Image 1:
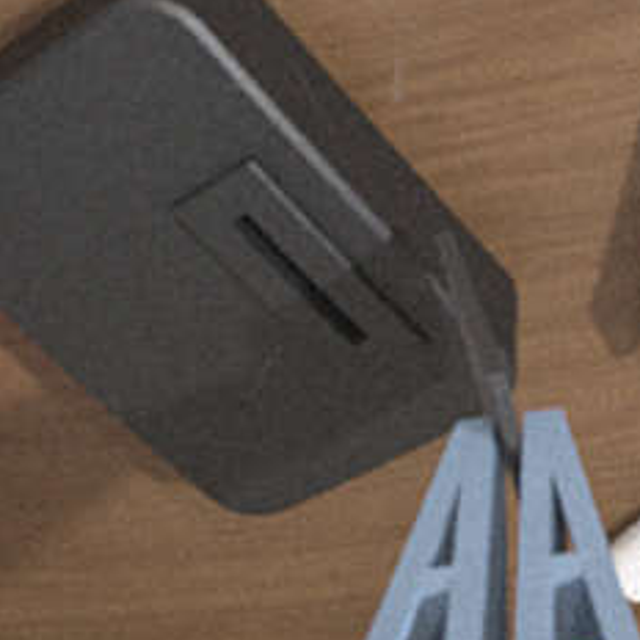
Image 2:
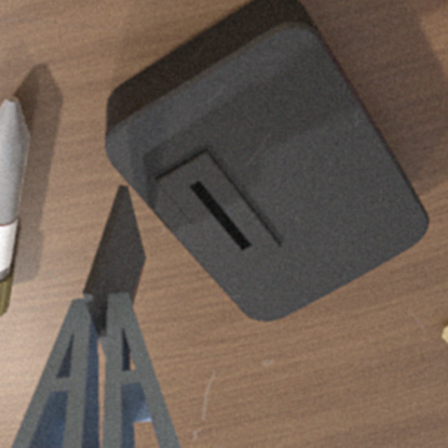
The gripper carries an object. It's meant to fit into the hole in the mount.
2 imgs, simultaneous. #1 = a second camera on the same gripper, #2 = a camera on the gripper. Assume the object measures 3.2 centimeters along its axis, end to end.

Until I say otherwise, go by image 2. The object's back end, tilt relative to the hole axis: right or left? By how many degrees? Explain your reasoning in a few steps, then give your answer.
Leading end at (133, 222)
30 mm back along its center line: (102, 323)
If it were straight, that would be at (136, 314)
The difference has a component of 36.4 px left
At about 4.94 px/mm, that's 36.4 / 4.94 = 7.4 mm
Its back end leans asin(7.4 / 30) = 14° that way, so its leading end points right
Answer: 14° left
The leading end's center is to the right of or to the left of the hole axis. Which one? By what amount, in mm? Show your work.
Leading end at (133, 222), hole at (221, 217)
Gap along the axis ≈ 3.3 mm
Pushed straight in, it lands at (133, 214)
Its miss has a component of 87.8 px left
Scale that way ≈ 4.23 px/mm
Offset = 87.8 / 4.23 = 20.8 mm
Answer: 20.8 mm left
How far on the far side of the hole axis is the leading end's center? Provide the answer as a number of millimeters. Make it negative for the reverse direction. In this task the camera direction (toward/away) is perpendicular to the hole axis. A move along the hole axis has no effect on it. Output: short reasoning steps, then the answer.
Image 2: leading end at (133, 222), hole at (221, 217)
Image 1: leading end at (463, 310), hole at (301, 282)
Let g be the gap along the axis, d the offset away from image 2's camera, and s the offset to the right in image 2
s ≈ -20.8 mm
In image 2 it looks -2.6 mm out along the axis: 0.63 g + 0.77 d + 0.07 s = -2.6
In image 1 it looks -1.1 mm out along the axis: 0.64 g - 0.71 d + 0.3 s = -1.1
Solving: g = 3.3 mm, d = -4.2 mm
Answer: -4.2
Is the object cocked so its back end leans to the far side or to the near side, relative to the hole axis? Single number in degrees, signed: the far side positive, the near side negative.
+6
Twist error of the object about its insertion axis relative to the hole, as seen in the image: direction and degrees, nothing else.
clockwise 25°
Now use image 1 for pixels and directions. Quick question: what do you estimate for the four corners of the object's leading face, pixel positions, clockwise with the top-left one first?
(434, 233), (450, 229), (491, 380), (476, 385)
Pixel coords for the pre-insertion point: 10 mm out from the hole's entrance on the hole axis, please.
(290, 332)
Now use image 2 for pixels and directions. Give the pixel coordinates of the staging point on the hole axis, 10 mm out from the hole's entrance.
(226, 243)
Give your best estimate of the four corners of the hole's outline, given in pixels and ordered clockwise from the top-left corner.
(188, 186), (199, 180), (252, 245), (242, 251)
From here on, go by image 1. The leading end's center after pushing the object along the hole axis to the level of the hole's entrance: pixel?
(464, 294)
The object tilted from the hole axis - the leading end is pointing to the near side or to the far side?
Far side
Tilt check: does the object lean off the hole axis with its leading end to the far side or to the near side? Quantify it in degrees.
10° to the far side
